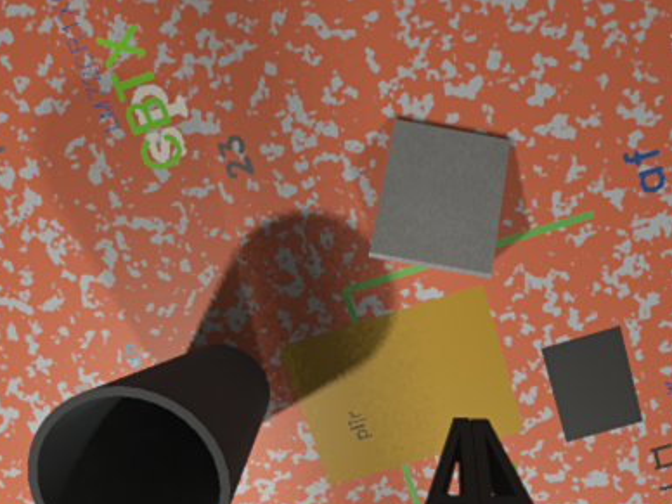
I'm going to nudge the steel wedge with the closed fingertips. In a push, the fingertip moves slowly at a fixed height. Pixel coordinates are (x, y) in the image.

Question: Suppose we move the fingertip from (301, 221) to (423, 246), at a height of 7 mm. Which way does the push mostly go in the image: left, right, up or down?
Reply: right

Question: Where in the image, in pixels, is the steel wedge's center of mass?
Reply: (437, 215)

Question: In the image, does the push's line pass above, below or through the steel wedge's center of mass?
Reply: Below it

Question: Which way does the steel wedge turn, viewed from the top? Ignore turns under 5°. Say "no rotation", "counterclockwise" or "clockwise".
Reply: counterclockwise
